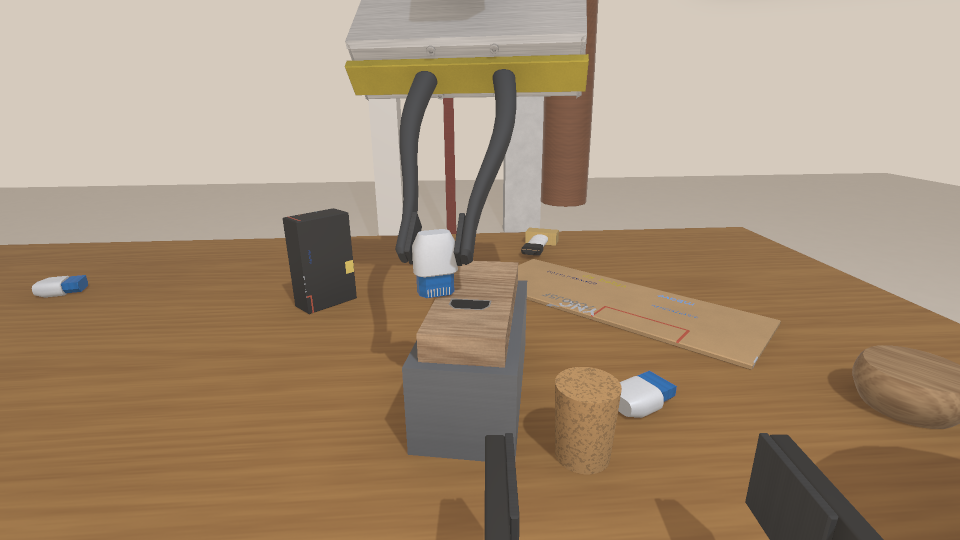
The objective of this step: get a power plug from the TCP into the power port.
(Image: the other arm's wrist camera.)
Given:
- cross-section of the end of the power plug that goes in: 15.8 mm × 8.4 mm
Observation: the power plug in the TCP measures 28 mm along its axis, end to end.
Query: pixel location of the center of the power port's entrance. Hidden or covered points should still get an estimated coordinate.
(469, 304)
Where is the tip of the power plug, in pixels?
(436, 293)
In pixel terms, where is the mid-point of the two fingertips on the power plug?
(433, 259)
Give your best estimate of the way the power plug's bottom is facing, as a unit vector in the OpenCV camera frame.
[0.01, 0.94, 0.33]
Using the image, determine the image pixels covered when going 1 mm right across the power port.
2.3
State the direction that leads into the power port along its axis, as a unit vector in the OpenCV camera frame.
[0.00, 0.94, 0.34]
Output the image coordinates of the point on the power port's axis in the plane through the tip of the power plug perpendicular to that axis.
(469, 301)
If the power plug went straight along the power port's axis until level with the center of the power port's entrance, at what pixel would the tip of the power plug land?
(436, 295)
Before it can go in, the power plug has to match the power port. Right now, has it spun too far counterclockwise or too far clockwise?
counterclockwise
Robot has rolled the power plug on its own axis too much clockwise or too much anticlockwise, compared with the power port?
anticlockwise
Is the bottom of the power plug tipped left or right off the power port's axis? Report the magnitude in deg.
right, 1 degree
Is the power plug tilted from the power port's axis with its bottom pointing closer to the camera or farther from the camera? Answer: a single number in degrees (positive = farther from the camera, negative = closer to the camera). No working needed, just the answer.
-1
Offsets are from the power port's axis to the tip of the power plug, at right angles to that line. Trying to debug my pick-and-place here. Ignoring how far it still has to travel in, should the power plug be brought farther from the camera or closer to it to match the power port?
Closer
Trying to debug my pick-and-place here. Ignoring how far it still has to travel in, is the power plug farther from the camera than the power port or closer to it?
Farther
